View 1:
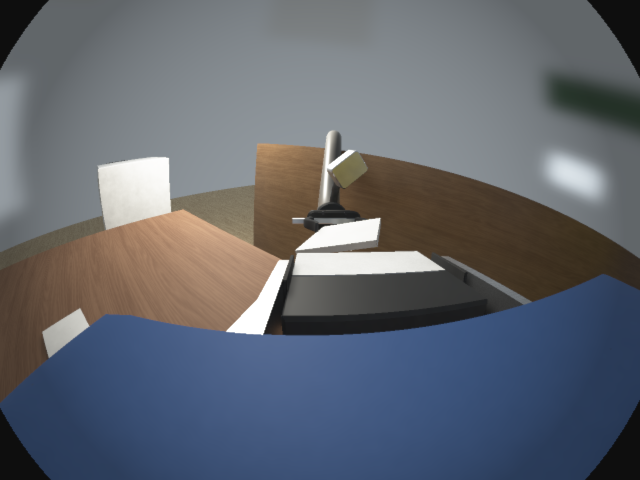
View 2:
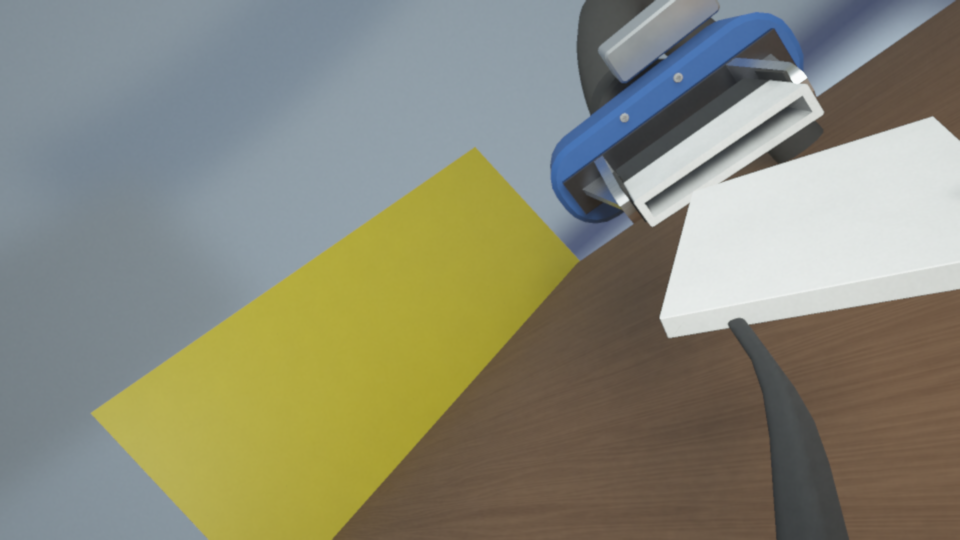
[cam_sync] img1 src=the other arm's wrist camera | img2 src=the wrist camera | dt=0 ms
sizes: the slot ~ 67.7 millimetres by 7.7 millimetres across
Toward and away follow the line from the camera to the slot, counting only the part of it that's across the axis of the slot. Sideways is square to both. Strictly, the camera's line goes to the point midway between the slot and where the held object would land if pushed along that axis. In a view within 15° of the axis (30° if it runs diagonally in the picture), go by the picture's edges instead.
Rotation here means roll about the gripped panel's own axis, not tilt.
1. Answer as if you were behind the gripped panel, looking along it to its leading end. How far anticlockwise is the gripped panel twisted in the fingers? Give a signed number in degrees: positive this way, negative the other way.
-14
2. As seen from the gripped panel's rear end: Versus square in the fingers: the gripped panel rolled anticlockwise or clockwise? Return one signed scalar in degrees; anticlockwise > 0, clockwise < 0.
-14
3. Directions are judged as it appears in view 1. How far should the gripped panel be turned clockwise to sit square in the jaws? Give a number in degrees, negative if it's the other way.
14
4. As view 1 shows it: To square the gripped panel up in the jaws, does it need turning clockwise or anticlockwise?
Clockwise
